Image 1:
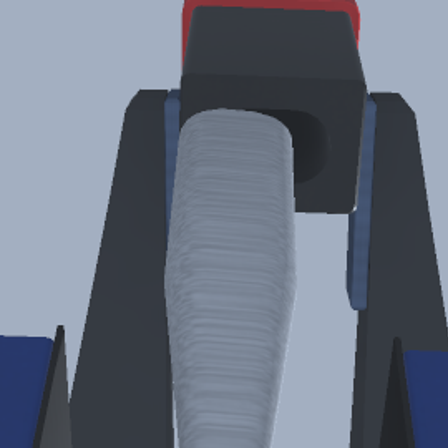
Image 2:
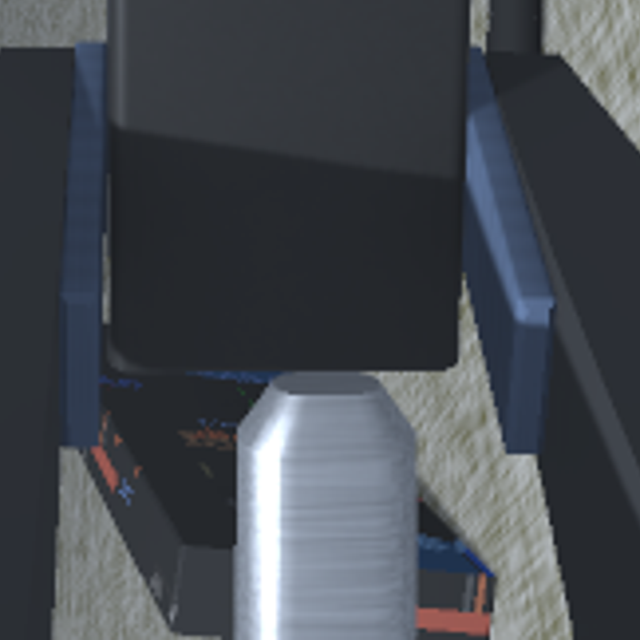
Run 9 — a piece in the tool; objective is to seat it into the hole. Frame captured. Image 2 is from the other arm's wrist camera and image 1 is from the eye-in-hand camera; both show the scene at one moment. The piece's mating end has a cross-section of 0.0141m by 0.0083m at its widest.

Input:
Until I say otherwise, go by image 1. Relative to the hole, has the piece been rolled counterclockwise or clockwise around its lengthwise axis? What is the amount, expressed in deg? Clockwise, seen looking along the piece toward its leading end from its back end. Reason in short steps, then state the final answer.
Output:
Across its leading end, its midline runs from (203, 125) to (269, 131)
Matched to the hole, that would run from (203, 126) to (269, 129)
So it's rolled about 3° clockwise
Final answer: 3 degrees clockwise

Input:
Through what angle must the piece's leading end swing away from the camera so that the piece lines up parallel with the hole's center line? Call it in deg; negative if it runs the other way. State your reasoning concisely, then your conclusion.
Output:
Leading end at (236, 128)
50 mm back along its center line: (227, 371)
If it were straight, that would be at (228, 304)
The difference has a component of 70.2 px away from the camera
At about 9.3 px/mm, that's 70.2 / 9.3 = 7.5 mm
Its back end leans asin(7.5 / 50) = 9° that way, so its leading end points towards the camera
Final answer: 9

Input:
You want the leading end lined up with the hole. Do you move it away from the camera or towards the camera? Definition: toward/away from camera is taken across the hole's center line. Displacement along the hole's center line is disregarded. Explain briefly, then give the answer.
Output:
Image 1: leading end at (236, 128), hole at (270, 146)
Image 2: leading end at (326, 383), hole at (274, 309)
Let g be the gap along the axis, d the offset away from image 1's camera, and s the offset to the right in image 1
s ≈ -4.5 mm
In image 1 it looks -2.4 mm out along the axis: 0.33 g + 0.94 d + 0.04 s = -2.4
In image 2 it looks 5.4 mm out along the axis: 0.89 g + 0.46 d + 0.03 s = 5.4
Solving: g = 9.1 mm, d = -5.6 mm
Final answer: Away

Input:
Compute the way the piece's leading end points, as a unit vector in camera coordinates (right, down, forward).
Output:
[0.01, -0.64, 0.77]

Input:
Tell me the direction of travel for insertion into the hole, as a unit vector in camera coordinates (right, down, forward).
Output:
[0.01, -0.52, 0.85]

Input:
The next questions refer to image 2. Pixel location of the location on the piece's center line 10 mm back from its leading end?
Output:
(326, 509)

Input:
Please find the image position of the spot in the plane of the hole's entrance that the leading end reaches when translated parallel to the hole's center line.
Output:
(328, 274)

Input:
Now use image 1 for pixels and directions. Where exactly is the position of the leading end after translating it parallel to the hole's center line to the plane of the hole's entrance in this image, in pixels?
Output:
(237, 105)
